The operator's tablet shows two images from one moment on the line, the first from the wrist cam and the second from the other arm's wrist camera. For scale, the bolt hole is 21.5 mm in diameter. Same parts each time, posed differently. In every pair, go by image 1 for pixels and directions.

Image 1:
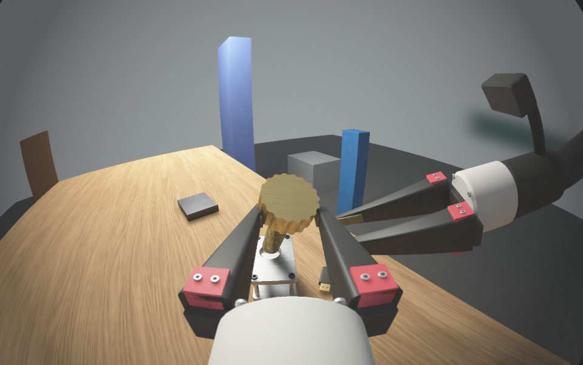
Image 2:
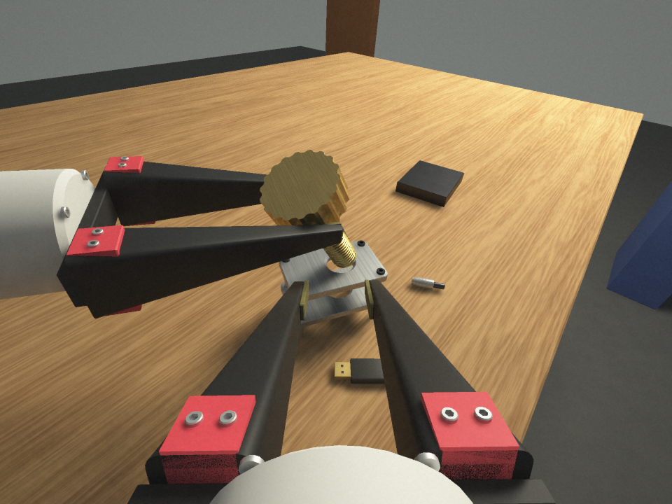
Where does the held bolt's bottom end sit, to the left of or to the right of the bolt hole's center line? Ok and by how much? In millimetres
Right, 1 mm
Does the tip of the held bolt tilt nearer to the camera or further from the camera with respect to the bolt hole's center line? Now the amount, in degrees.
Further, 28°
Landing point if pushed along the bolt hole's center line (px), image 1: (270, 249)
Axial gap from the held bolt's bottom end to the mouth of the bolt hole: 5 mm

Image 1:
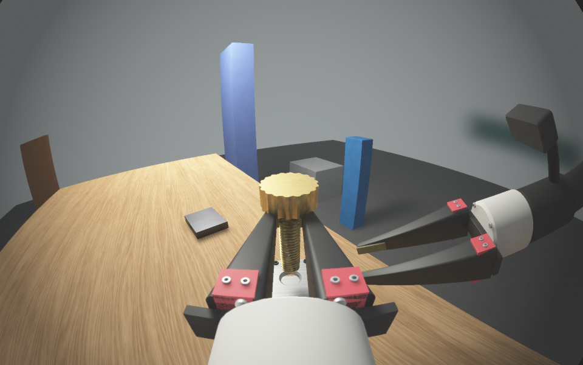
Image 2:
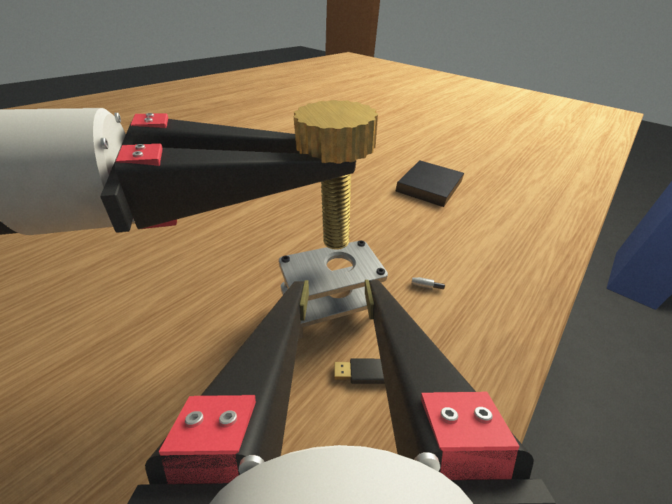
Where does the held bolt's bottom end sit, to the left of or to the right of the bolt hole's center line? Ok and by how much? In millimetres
0 mm
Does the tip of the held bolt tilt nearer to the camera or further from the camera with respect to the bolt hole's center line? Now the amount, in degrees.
Further, 3°
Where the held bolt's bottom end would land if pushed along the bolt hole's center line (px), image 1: (290, 280)
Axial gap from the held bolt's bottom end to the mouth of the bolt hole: 21 mm

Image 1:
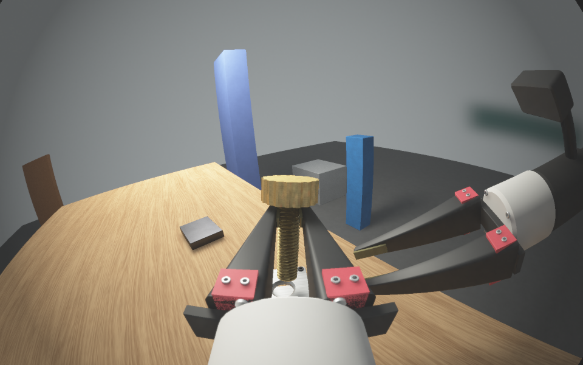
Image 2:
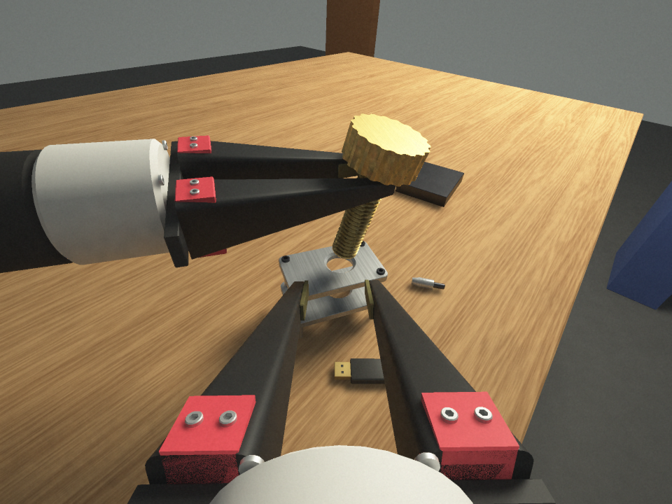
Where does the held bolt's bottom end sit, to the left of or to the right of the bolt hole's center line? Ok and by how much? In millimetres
Right, 6 mm
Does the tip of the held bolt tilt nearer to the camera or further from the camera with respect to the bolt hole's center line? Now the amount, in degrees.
Nearer, 10°
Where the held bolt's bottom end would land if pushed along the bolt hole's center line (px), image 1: (288, 287)
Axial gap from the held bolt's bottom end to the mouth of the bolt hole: 17 mm

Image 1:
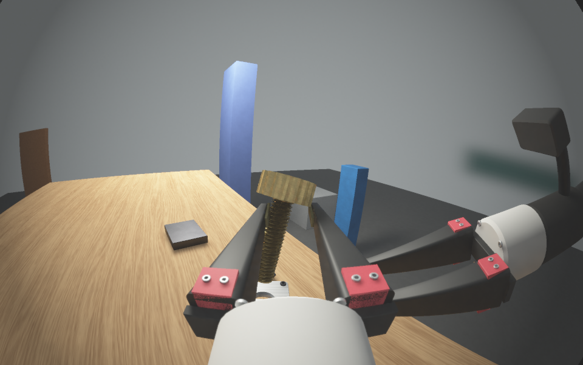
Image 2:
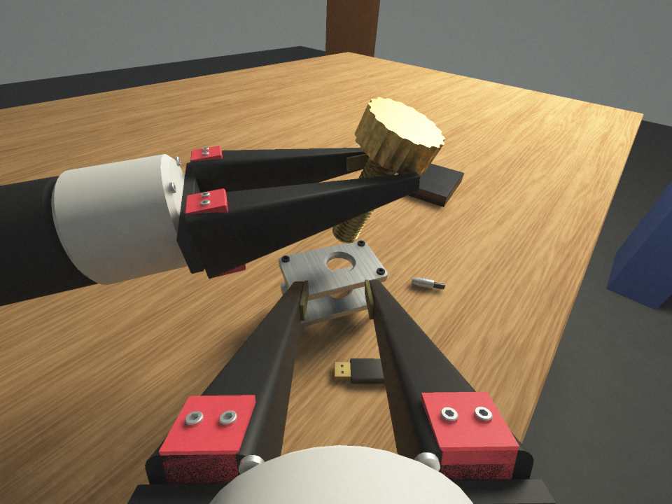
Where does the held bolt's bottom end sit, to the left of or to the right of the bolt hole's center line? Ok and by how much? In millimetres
Left, 1 mm
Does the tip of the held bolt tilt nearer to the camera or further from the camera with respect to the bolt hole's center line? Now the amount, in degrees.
Nearer, 14°
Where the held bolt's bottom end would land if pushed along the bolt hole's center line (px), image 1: (261, 298)
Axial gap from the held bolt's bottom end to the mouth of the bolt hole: 26 mm

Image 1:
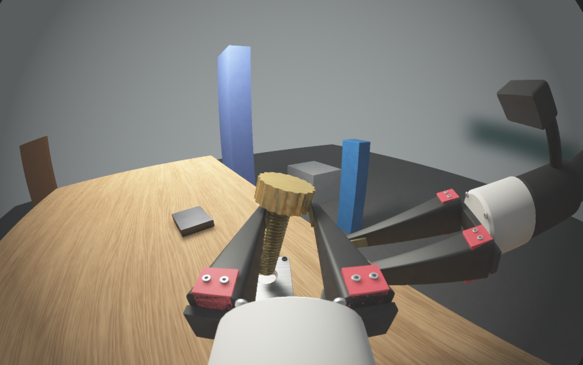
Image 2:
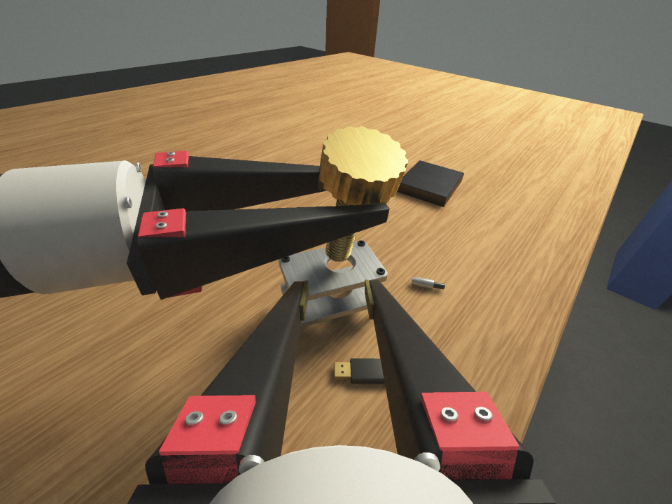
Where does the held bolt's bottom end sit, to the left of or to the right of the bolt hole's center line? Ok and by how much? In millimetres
0 mm
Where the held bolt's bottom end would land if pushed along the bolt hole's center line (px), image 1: (265, 277)
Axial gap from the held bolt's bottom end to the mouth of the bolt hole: 11 mm

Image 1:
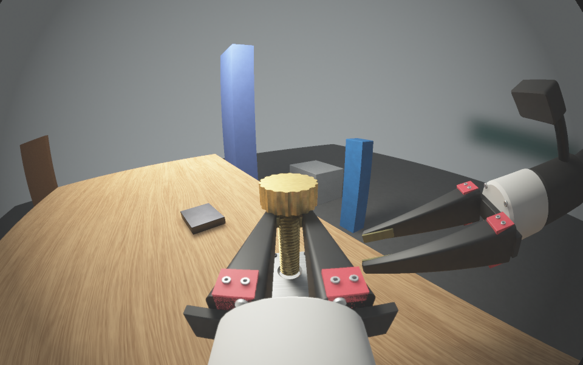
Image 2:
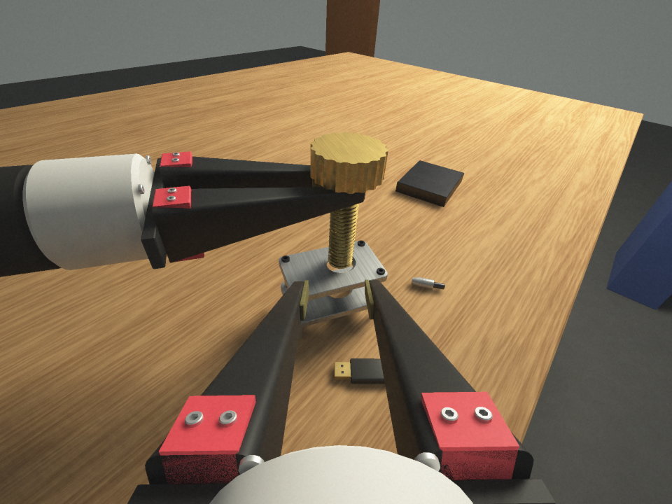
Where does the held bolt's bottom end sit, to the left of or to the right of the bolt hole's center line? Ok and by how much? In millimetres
0 mm
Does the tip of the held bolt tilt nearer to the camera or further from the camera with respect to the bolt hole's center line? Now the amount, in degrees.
0°
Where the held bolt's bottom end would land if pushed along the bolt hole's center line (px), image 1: (289, 270)
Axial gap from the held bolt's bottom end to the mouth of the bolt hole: 1 mm
